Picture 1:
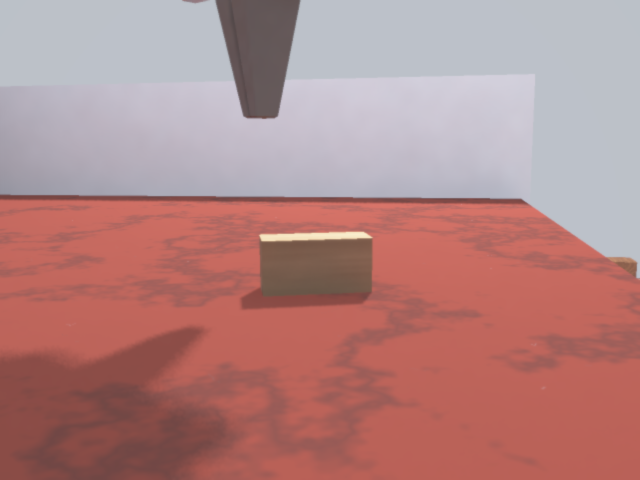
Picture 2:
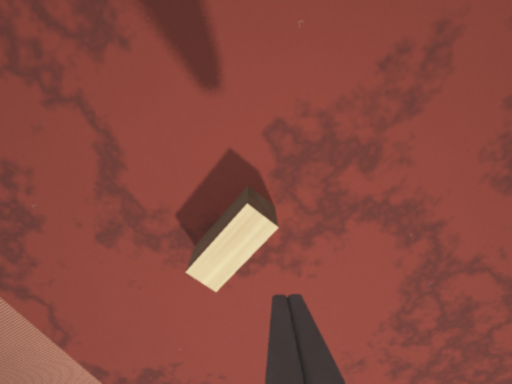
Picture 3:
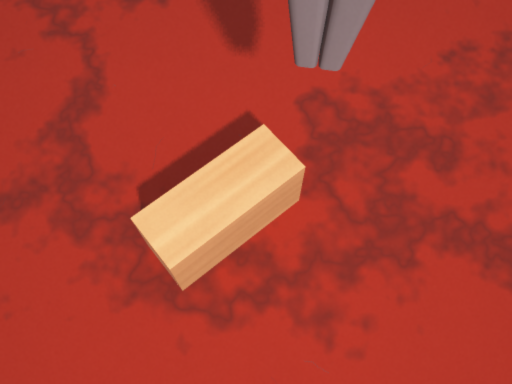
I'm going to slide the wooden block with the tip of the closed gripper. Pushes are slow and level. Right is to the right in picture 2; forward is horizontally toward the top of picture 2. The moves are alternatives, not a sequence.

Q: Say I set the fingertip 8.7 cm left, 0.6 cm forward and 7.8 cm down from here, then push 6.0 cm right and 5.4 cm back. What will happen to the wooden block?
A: It slides, and turns counterclockwise by about 55° (seen from above).

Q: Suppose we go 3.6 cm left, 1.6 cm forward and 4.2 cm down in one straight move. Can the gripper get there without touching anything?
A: Yes

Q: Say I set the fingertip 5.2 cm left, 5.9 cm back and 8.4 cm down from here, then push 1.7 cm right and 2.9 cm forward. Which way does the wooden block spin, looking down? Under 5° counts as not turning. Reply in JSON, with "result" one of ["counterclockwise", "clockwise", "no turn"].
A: {"result": "no turn"}

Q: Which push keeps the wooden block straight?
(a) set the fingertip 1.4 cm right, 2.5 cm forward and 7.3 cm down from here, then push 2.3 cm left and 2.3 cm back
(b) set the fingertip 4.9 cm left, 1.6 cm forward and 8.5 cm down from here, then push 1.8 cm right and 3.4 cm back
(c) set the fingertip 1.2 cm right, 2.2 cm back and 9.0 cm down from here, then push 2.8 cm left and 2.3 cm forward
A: (a)

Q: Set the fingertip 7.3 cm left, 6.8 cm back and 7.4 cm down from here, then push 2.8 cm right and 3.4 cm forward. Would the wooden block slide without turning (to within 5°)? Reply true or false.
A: true

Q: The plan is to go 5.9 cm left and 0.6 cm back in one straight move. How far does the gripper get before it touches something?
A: All the way

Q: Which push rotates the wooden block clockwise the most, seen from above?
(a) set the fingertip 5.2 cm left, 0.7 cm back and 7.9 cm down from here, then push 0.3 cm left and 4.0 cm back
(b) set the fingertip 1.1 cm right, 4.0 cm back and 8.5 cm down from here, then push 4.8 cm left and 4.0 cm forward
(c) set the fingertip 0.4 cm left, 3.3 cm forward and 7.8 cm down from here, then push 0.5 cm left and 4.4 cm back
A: (c)

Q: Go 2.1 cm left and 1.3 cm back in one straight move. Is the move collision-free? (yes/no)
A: yes
